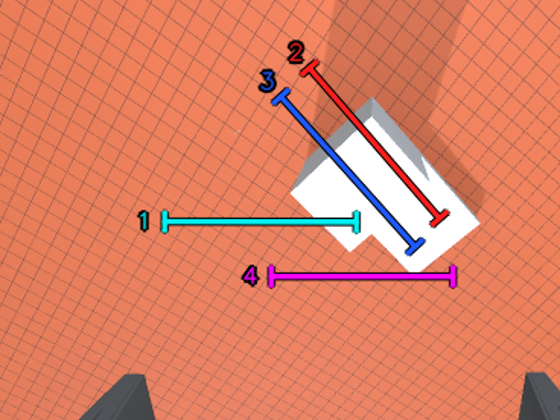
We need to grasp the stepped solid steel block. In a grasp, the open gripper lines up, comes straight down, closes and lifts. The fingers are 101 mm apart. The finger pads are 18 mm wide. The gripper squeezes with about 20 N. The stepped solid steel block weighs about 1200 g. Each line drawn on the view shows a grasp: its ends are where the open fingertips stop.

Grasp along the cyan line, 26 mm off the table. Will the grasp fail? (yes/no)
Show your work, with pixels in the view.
Open fingertips: (164, 221) and (356, 222)
Way in: a finger hits the stepped solid steel block at (354, 248).
Answer: yes
